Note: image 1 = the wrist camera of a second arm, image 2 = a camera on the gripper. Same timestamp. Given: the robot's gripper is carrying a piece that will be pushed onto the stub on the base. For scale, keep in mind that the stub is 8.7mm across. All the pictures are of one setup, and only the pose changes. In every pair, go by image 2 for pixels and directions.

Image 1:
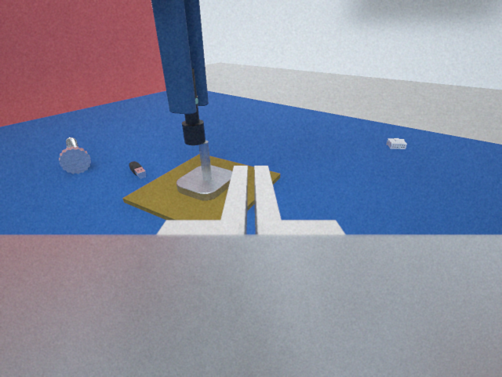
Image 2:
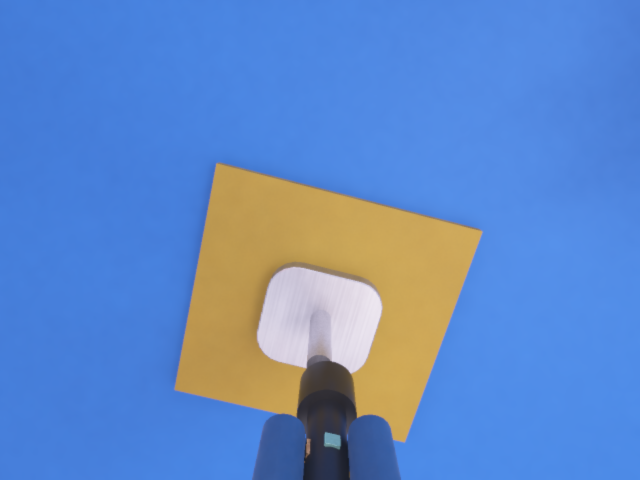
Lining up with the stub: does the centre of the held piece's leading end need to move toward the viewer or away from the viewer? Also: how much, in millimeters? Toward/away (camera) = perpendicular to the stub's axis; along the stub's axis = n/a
Toward, 6.4 mm

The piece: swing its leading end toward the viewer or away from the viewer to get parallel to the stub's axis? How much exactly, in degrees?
0°

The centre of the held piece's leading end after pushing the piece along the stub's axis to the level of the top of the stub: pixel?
(326, 382)

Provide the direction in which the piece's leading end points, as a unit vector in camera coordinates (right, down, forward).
[0.02, -0.28, 0.96]

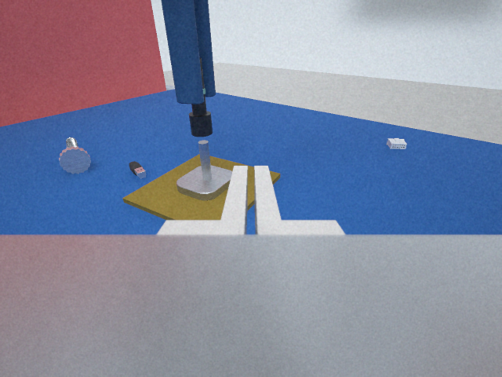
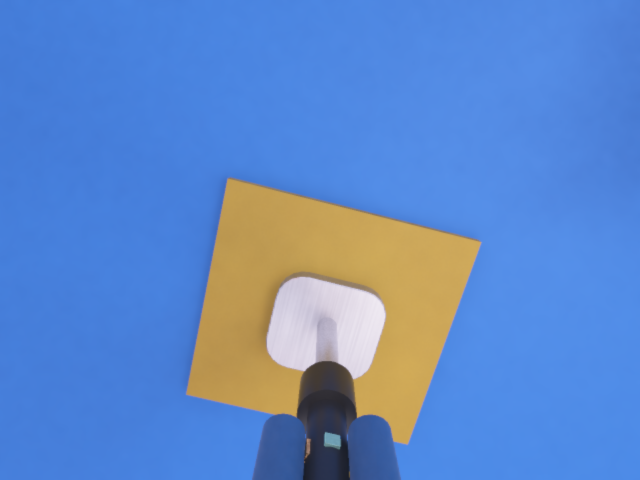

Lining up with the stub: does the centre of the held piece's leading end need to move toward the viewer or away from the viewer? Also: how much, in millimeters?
0.0 mm

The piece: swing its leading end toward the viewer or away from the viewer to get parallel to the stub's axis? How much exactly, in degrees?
0°

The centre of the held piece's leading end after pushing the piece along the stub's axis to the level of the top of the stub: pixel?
(326, 371)

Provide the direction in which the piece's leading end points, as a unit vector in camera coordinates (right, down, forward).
[0.02, -0.28, 0.96]

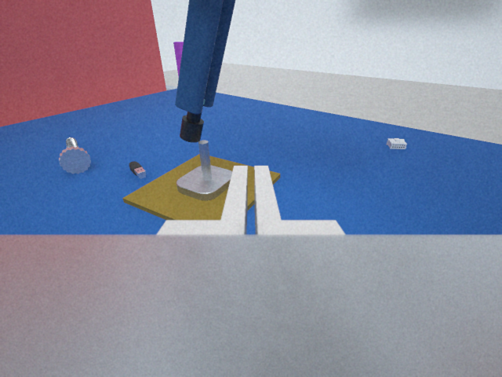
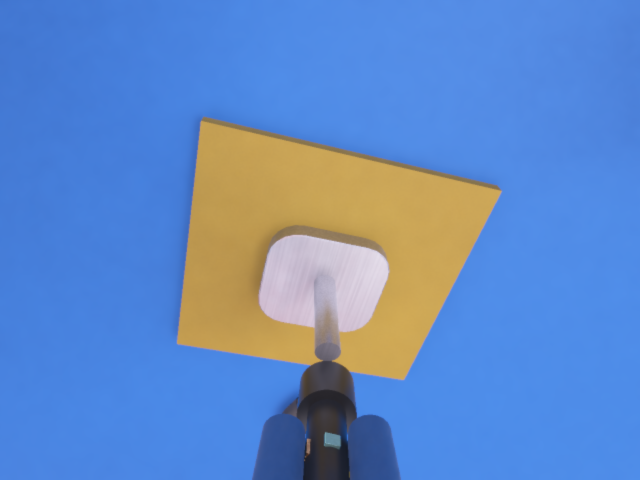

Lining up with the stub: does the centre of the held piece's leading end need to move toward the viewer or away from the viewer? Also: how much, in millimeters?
Toward, 12.4 mm

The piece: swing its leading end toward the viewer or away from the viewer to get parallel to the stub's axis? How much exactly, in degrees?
Toward, 17°

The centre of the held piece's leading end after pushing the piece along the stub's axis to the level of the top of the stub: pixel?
(326, 377)

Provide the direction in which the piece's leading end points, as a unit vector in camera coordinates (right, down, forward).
[0.02, -0.28, 0.96]

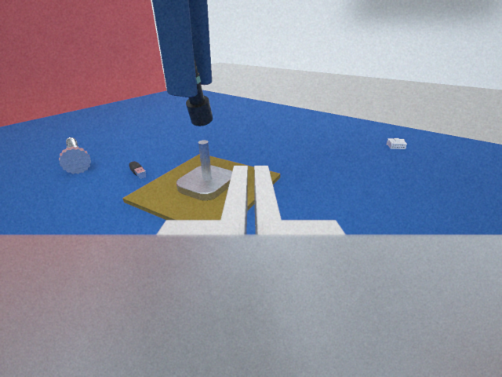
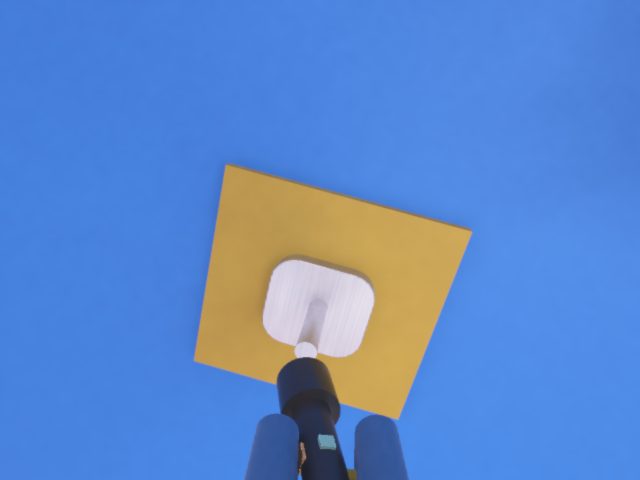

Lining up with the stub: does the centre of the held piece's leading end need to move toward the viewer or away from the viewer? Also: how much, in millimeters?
Away, 3.3 mm

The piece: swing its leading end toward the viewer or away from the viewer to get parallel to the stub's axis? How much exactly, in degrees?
Toward, 5°

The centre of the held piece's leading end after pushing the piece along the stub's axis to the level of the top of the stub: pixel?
(312, 346)

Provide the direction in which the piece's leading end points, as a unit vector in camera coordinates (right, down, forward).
[-0.17, -0.34, 0.93]
